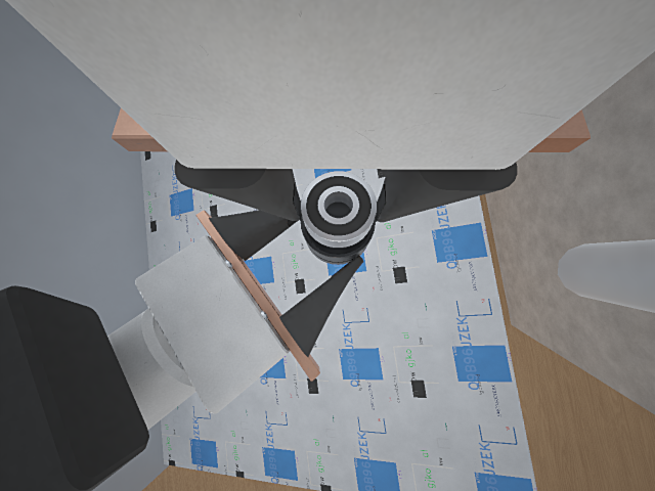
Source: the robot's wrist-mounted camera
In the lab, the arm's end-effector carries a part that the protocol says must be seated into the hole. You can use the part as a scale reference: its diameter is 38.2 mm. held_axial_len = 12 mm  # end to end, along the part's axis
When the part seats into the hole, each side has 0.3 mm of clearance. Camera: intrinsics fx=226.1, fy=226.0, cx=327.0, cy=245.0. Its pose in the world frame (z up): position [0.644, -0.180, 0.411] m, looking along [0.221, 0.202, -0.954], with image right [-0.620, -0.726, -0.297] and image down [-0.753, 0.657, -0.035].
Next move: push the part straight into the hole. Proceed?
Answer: Yes. It's lined up and straight, so slide it straight in.
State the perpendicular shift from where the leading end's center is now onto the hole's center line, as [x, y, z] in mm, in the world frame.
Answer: [-0.1, 0.1, 0.0]
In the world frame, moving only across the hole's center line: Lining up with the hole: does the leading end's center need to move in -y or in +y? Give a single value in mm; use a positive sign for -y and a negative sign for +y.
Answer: -0.1
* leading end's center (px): (338, 213)
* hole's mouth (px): (337, 221)
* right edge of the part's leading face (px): (373, 215)
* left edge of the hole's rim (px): (305, 219)
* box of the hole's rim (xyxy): [305, 191, 370, 252]
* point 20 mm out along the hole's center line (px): (338, 206)
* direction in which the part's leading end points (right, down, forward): [0.03, 0.26, 0.97]
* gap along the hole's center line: 10.5 mm
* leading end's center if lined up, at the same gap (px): (338, 214)
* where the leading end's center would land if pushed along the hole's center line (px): (337, 220)
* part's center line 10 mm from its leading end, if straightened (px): (338, 206)
